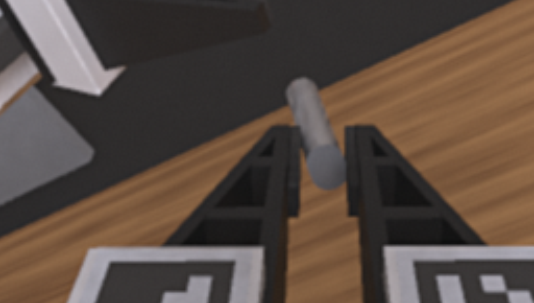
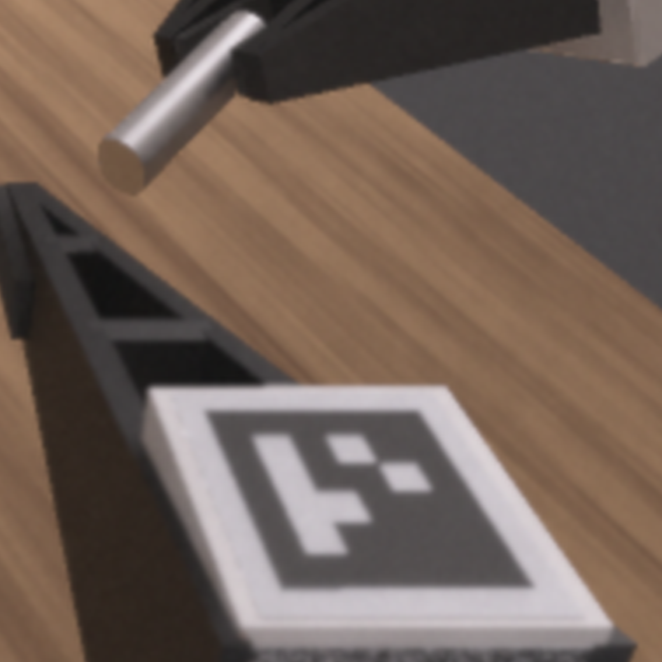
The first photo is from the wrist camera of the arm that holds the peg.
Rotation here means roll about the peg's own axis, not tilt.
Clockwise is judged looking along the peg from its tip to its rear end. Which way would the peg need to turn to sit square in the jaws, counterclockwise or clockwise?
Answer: counterclockwise
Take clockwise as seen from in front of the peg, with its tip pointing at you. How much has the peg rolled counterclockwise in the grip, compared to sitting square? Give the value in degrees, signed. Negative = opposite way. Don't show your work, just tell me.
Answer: -18
